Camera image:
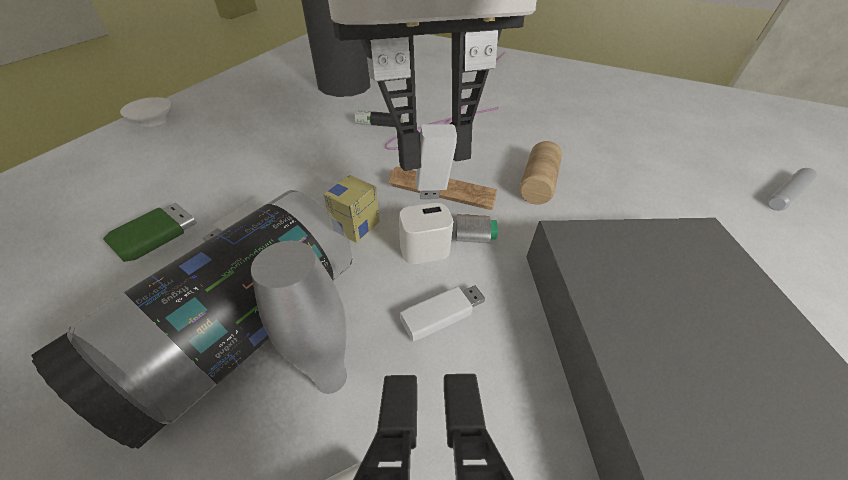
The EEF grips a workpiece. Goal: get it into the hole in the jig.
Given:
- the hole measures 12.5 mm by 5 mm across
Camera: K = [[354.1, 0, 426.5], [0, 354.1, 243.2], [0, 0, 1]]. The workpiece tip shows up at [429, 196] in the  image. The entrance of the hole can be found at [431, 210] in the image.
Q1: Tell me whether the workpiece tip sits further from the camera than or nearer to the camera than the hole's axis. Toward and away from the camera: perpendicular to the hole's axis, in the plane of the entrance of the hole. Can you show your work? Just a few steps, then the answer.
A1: Tip at [429, 196], hole at [431, 210]
Gap along the axis ≈ 18.3 mm
Pushed straight in, it lands at [428, 217]
Its miss has a component of 7.6 px nearer to the camera
Scale that way ≈ 0.97 px/mm
Offset = 7.6 / 0.97 = 7.8 mm
=> nearer
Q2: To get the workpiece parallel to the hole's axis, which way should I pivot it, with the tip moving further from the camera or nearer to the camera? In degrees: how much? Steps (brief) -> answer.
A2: If it were straight, the workpiece would be seen about 51° from end-on
It's seen about 39° from end-on
Its back end leans 51 - 39 = 12° nearer to the camera, so its tip points further from the camera
=> nearer, 12 degrees
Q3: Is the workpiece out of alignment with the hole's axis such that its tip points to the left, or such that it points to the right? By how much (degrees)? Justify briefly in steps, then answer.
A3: Tip at [429, 196]
50 mm back along its center line: [438, 136]
If it were straight, that would be at [432, 124]
The difference has a component of 6.6 px to the right
At about 1.88 px/mm, that's 6.6 / 1.88 = 3.5 mm
Its back end leans asin(3.5 / 50) = 4° that way, so its tip points to the left
=> left, 4 degrees
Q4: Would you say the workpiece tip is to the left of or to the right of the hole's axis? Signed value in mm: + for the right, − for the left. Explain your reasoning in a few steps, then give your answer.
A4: Tip at [429, 196], hole at [431, 210]
Gap along the axis ≈ 18.3 mm
Pushed straight in, it lands at [428, 217]
Its miss has a component of 3.3 px to the left
Scale that way ≈ 1.45 px/mm
Offset = 3.3 / 1.45 = 2.3 mm
=> -2.3
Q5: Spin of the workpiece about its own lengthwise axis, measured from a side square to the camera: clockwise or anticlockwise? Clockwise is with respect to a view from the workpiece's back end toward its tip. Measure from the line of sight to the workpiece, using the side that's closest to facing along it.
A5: anticlockwise
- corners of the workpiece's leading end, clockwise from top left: [419, 194], [437, 193], [438, 199], [420, 199]
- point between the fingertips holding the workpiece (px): [435, 162]
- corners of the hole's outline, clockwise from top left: [422, 209], [439, 206], [441, 211], [424, 214]
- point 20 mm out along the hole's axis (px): [433, 187]
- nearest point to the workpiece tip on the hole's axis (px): [432, 189]
